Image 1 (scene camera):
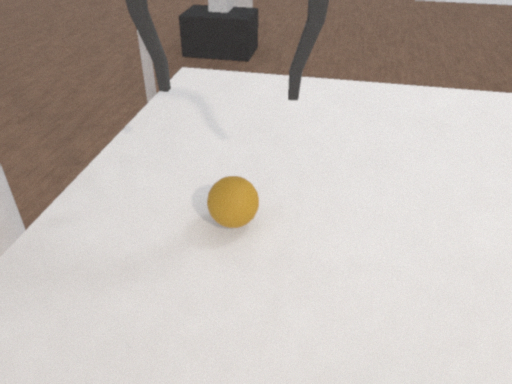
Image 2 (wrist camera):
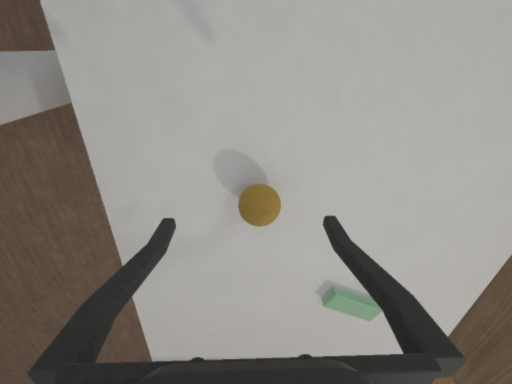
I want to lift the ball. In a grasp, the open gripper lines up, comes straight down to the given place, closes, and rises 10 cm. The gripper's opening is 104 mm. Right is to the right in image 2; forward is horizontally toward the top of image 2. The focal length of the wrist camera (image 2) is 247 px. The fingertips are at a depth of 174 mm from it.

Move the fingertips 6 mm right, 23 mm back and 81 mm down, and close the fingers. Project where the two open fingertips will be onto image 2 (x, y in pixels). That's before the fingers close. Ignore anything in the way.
(205, 192) and (305, 191)

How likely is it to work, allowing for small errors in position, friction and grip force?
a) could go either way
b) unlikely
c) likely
b
